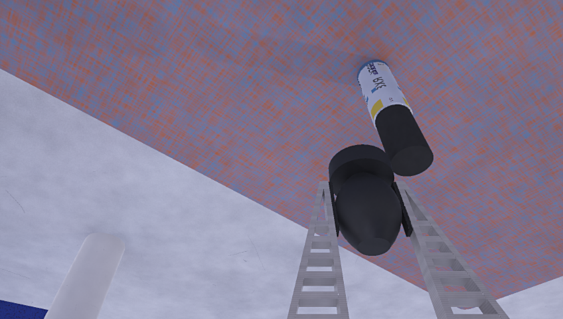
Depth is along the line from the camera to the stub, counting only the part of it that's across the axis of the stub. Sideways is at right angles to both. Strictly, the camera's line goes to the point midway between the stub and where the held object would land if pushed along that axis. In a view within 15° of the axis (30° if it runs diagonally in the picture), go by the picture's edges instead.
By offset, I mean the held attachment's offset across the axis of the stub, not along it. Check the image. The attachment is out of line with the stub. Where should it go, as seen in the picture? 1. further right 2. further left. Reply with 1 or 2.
1
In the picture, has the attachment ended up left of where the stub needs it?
Yes
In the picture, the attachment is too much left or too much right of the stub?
Too much left
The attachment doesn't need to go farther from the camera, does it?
Yes, it does.
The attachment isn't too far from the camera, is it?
No, it isn't.
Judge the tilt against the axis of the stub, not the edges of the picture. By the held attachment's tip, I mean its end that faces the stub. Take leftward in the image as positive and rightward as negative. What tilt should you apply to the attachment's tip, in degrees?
2°
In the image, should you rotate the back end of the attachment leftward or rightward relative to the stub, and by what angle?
Rightward, 2°
